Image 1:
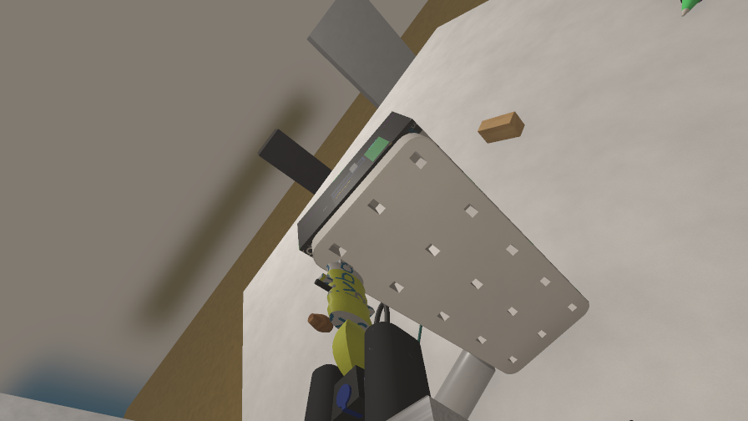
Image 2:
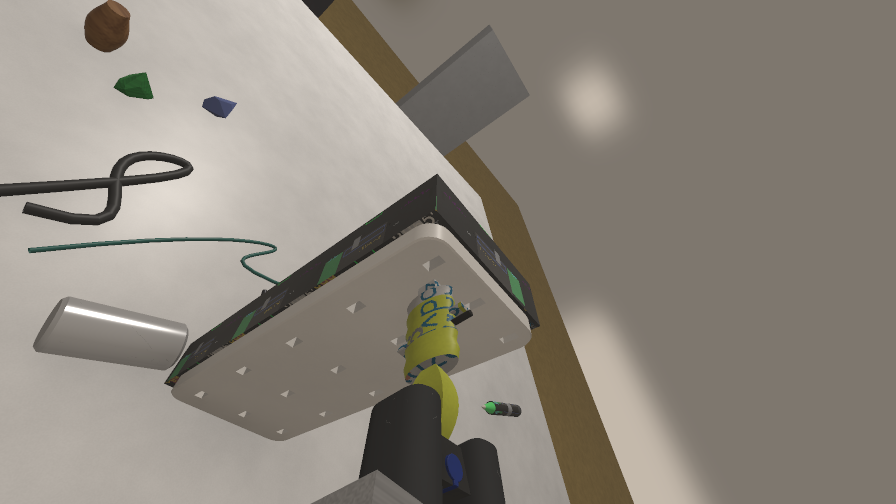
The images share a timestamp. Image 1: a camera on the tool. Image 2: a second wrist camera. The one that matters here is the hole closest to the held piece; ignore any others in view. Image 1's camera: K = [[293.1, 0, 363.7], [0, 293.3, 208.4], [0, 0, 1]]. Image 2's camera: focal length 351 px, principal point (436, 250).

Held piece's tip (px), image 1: (344, 265)
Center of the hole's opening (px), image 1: (337, 250)
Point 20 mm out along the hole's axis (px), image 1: (344, 275)
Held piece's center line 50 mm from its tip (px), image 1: (355, 360)
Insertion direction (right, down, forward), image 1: [-0.23, -0.41, 0.88]
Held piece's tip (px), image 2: (429, 286)
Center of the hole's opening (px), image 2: (433, 263)
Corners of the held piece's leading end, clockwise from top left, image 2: (418, 288), (434, 278), (440, 284), (424, 294)
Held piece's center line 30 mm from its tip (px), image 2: (430, 352)
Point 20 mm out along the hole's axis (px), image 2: (432, 302)
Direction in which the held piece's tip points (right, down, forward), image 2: [-0.03, -0.55, 0.83]
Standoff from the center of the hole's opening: 1.14 cm
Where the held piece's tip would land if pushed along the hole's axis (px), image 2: (430, 265)
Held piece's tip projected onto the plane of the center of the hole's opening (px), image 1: (340, 251)
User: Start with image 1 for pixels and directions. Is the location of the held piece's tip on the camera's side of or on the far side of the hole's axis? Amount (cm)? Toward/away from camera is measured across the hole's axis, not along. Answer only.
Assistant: Far side, 0.13 cm
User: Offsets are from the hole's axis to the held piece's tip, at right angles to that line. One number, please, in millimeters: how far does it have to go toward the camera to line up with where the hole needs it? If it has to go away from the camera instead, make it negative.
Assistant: +1.3 mm
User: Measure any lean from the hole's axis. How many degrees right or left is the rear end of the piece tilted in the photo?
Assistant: 5° left.
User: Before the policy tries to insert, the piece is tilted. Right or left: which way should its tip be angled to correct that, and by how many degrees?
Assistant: Left, 5 degrees
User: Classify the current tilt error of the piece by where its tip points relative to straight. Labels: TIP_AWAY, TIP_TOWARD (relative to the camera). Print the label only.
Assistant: TIP_AWAY
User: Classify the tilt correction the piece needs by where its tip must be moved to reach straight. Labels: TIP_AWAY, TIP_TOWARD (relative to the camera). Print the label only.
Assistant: TIP_TOWARD
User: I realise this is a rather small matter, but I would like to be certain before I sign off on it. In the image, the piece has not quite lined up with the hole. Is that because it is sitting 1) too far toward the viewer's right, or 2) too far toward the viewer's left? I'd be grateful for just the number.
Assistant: 1
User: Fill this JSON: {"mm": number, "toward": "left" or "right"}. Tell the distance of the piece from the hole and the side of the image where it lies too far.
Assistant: {"mm": 1.0, "toward": "right"}
